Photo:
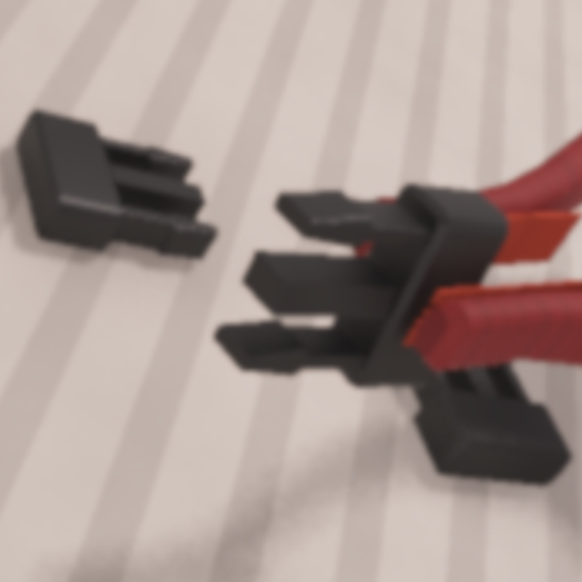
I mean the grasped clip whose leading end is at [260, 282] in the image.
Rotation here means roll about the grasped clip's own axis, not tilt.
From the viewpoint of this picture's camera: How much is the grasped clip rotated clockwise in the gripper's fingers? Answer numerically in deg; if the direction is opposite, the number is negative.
-12
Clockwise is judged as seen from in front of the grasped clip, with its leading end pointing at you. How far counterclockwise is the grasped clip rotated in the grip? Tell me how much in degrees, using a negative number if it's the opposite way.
12
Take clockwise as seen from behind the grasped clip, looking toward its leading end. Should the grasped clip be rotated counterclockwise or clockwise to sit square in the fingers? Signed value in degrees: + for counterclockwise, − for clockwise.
12
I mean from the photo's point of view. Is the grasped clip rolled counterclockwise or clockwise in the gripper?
Counterclockwise
